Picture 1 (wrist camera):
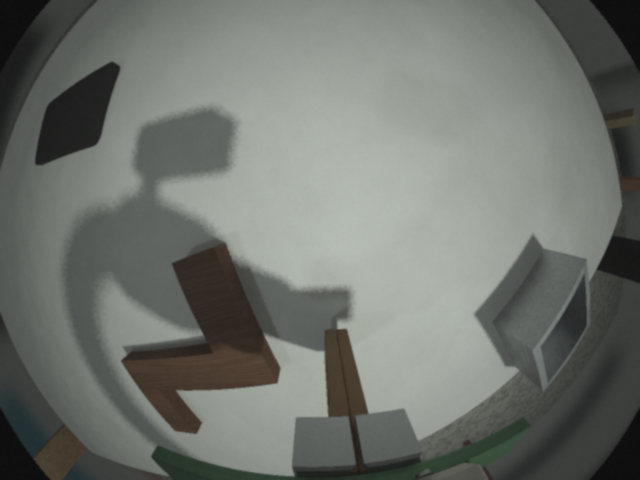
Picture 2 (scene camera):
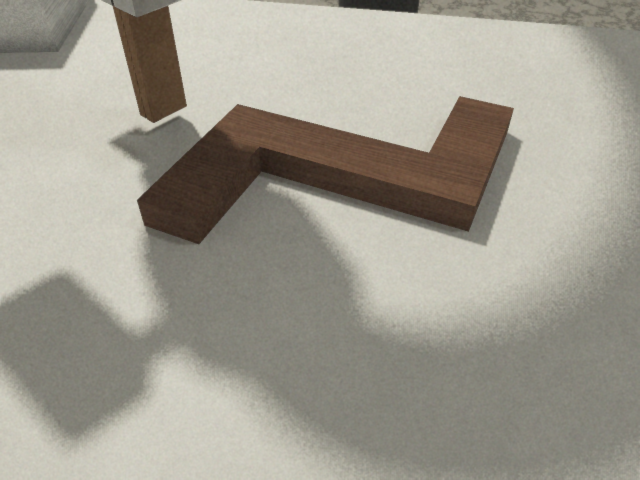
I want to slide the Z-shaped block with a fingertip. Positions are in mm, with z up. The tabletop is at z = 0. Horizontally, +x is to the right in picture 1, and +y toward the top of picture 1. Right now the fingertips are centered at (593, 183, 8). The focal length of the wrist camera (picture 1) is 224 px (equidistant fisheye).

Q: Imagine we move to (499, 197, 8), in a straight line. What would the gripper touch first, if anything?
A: The Z-shaped block

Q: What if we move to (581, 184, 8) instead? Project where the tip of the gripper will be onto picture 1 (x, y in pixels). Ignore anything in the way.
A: (314, 344)

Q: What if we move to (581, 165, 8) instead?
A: (313, 369)
